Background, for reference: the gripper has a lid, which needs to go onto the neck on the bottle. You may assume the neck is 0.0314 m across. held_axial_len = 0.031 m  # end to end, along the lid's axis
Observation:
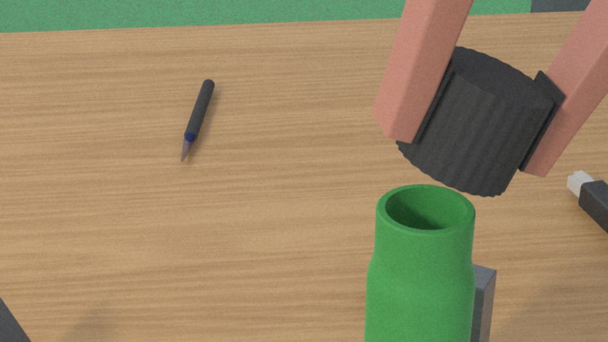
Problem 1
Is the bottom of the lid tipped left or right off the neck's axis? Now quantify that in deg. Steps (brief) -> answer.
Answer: Bottom at (450, 162)
30 mm back along its center line: (494, 77)
If it were straight, that would be at (457, 72)
The difference has a component of 37.6 px right
At about 3.45 px/mm, that's 37.6 / 3.45 = 10.9 mm
Its upper end leans asin(10.9 / 30) = 21° that way, so its bottom points left
Final answer: 21° left
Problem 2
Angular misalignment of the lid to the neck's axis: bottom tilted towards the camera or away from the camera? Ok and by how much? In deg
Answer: 6° towards
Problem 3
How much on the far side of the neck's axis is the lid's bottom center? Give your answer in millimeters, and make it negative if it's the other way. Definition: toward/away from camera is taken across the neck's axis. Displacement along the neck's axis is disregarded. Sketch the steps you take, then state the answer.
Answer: Bottom at (450, 162), neck at (425, 208)
Gap along the axis ≈ 16.3 mm
Pushed straight on, it lands at (447, 207)
Its miss has a component of 2.3 px away from the camera
Scale that way ≈ 1.64 px/mm
Offset = 2.3 / 1.64 = 1.4 mm
Final answer: 1.4
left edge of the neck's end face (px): (378, 204)
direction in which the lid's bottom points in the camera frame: [-0.37, 0.82, 0.43]
